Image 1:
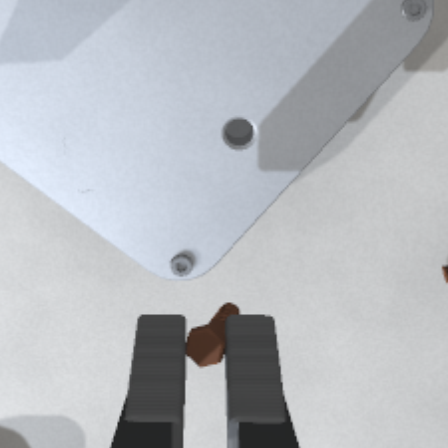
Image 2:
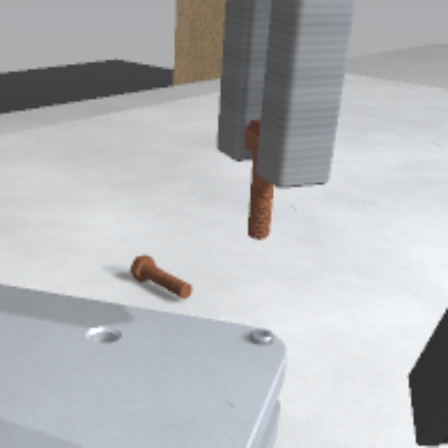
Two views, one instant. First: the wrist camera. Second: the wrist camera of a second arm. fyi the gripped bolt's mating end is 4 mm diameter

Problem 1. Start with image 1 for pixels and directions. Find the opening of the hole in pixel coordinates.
(239, 133)
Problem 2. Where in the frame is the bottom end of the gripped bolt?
(229, 312)
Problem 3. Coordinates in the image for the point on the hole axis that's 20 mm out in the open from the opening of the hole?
(245, 169)
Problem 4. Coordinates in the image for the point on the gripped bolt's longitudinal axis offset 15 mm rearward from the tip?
(210, 338)
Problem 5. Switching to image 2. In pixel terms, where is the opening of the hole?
(103, 335)
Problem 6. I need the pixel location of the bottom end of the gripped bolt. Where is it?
(258, 233)
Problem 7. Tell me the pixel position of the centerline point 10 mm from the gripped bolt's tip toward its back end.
(262, 183)
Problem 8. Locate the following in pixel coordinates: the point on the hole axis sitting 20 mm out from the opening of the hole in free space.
(101, 226)
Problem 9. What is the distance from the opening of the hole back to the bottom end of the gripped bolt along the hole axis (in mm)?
17
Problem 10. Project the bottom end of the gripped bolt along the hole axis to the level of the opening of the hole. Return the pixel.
(250, 318)
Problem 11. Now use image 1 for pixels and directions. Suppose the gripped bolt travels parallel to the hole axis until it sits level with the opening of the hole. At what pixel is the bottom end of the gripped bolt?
(226, 273)
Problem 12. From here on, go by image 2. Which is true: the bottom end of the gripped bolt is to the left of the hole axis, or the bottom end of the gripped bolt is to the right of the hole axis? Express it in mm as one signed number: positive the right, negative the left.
27
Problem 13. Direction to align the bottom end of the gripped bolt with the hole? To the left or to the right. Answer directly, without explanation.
left
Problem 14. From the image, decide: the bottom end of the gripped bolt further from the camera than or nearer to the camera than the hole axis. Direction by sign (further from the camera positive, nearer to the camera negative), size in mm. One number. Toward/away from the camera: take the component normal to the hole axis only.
10
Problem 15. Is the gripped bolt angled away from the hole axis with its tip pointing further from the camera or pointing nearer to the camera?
further
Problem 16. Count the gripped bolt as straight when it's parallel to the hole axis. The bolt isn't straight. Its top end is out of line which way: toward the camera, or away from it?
toward
